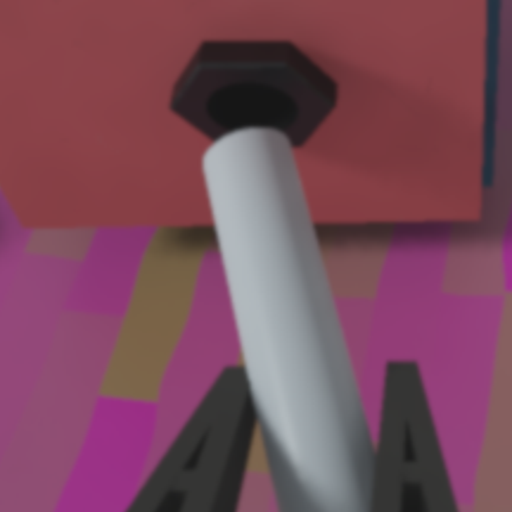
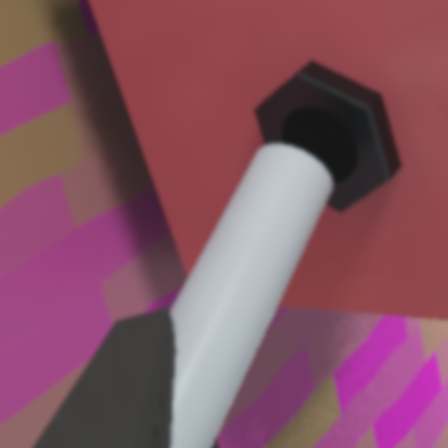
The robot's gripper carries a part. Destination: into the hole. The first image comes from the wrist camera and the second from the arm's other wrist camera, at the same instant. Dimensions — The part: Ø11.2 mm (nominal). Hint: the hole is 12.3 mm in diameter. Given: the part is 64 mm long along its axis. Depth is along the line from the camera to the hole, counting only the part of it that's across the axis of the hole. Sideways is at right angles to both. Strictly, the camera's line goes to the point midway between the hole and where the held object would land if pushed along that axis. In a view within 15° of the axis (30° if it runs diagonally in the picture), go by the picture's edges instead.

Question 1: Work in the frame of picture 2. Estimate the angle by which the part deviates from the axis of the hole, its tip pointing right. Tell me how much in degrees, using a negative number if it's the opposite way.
-14
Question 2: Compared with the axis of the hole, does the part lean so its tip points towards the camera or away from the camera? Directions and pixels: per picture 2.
towards
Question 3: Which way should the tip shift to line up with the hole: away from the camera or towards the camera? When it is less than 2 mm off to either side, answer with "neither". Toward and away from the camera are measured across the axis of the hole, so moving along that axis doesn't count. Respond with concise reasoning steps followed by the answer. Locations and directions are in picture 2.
Picture 2: tip at (293, 173), hole at (319, 145)
Picture 1: tip at (247, 155), hole at (252, 109)
Let g be the gap along the axis, d the offset away from picture 2's camera, and s the offset to the right in picture 2
s ≈ 0.1 mm
In picture 2 it looks 5.0 mm out along the axis: 0.69 g + 0.73 d = 5.0
In picture 1 it looks 0.2 mm across the axis (right is positive): 0.76 d + 0.65 s = 0.2
Solving: g = 7.1 mm, d = 0.2 mm
Answer: neither
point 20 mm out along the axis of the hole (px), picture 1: (233, 244)
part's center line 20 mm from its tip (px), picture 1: (280, 290)
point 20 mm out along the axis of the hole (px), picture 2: (241, 226)
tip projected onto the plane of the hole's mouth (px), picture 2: (319, 146)
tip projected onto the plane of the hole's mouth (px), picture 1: (253, 110)
